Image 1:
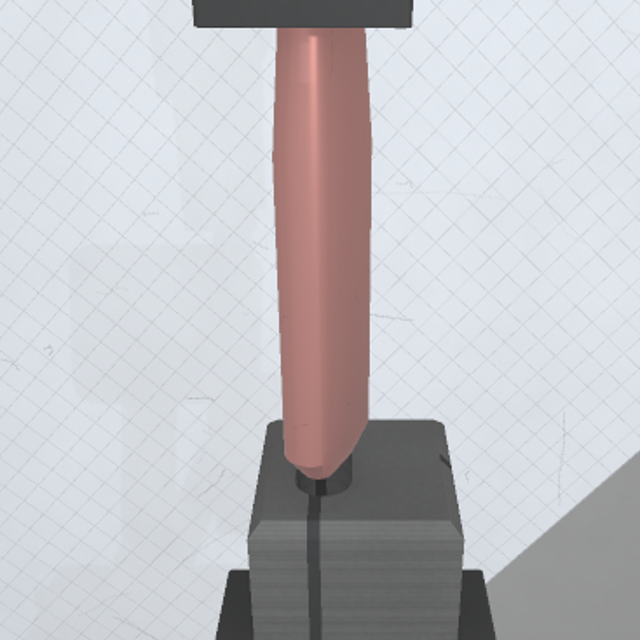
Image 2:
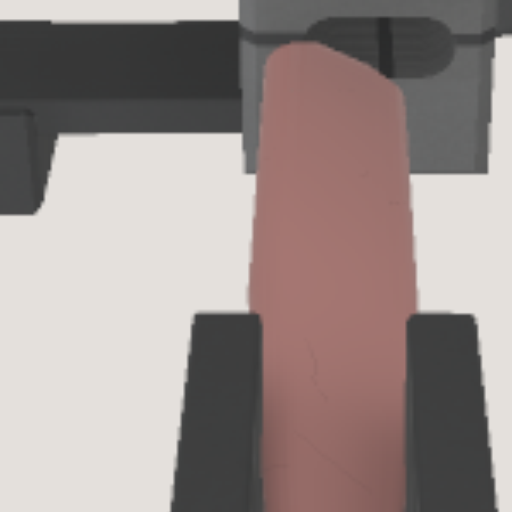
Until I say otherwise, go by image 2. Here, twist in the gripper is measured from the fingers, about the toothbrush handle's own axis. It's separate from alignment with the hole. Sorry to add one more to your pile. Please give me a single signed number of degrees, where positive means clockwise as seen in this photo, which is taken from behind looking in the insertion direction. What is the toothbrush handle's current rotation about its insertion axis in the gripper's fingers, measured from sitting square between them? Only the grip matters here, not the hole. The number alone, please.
26
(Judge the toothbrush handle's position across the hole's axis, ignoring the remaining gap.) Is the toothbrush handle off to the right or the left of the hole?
It's off to the left.
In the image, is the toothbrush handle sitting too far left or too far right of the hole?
Left
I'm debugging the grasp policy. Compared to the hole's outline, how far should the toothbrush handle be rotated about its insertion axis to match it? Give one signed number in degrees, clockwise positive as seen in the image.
-26°
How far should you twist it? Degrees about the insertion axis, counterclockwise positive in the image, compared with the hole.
+26
